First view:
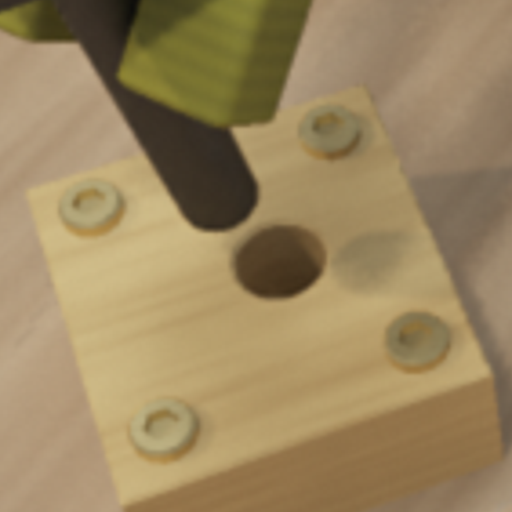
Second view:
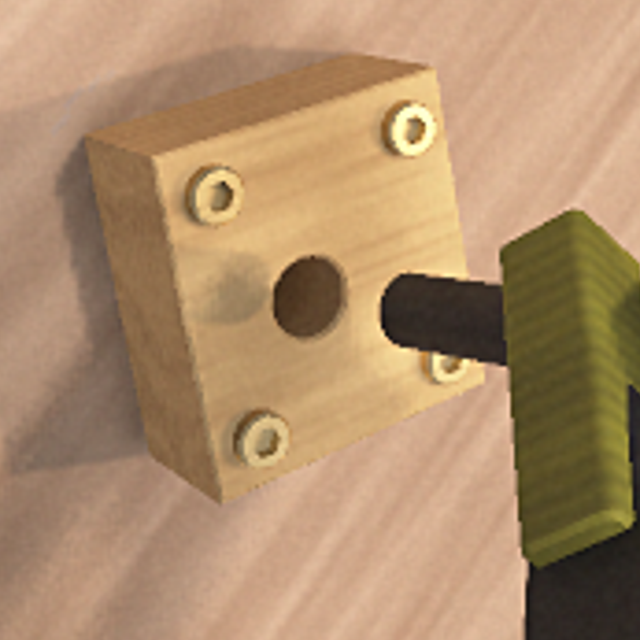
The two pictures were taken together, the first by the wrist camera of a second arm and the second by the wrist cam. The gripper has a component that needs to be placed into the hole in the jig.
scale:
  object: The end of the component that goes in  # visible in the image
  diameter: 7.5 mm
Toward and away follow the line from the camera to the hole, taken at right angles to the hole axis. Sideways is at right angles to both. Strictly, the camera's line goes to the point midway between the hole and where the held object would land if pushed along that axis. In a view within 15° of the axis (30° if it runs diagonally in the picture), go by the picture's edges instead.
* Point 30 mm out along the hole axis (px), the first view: [225, 62]
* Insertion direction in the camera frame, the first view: [-0.03, 0.57, 0.82]
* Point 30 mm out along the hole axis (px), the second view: [481, 371]
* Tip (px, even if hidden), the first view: [220, 199]
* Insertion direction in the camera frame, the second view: [-0.56, -0.08, 0.83]
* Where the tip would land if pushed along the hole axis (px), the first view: [243, 274]
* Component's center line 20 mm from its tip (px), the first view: [157, 85]
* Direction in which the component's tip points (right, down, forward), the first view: [0.04, 0.46, 0.89]
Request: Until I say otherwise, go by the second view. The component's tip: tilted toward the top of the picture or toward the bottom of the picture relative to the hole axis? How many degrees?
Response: 8° down
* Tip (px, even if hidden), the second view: [404, 309]
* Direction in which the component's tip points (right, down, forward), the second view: [-0.63, 0.04, 0.78]
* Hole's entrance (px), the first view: [280, 259]
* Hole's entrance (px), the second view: [310, 298]
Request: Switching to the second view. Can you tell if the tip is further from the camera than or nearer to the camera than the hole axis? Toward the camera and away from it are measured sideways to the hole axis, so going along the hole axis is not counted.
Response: Further
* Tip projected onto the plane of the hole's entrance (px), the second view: [338, 283]
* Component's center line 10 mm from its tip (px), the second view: [471, 319]
